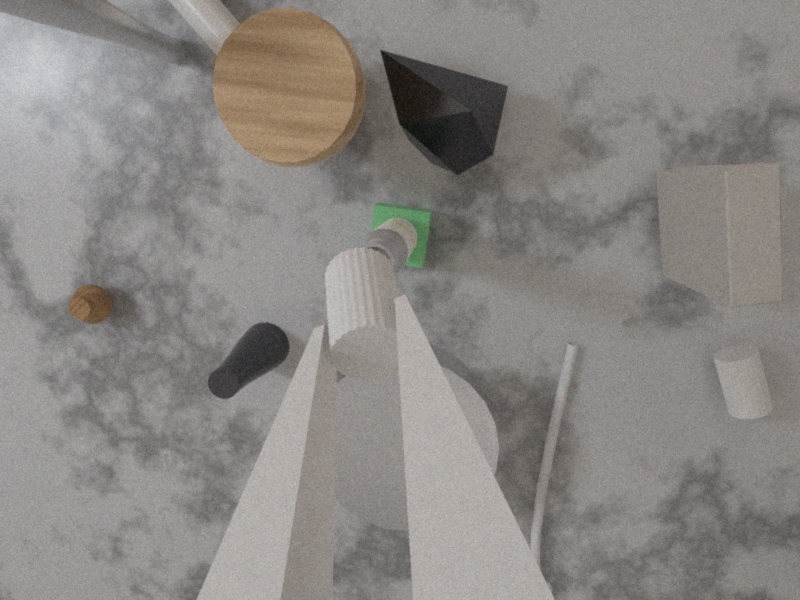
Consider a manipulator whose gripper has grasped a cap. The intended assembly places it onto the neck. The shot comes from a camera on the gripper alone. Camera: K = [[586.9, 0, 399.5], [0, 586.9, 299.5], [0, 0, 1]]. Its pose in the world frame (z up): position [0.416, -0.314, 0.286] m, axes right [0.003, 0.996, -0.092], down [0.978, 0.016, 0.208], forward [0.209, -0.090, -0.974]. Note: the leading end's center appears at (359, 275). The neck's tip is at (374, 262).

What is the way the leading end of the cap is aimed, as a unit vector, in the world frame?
[-0.49, -0.21, -0.85]

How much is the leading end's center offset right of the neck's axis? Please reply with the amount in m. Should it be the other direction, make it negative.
-0.0002

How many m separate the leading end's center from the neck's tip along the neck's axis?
Unclear from nearly end-on: roughly 0.0180 to 0.0380 m. A side view would settle it.

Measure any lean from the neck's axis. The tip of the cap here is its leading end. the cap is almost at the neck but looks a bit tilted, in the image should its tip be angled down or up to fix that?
its tip should be angled down.

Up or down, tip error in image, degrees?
Up 29.3°
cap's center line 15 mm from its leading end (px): (364, 312)

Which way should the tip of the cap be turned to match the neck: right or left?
Right

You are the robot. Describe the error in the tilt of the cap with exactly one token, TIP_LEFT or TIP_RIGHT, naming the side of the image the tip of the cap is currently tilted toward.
TIP_LEFT

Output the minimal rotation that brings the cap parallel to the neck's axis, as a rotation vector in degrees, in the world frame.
[13, -30, 0]
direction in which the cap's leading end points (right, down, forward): [-0.13, -0.66, 0.74]
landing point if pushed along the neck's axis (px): (373, 260)

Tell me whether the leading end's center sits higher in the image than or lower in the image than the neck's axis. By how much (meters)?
0.0008 m higher
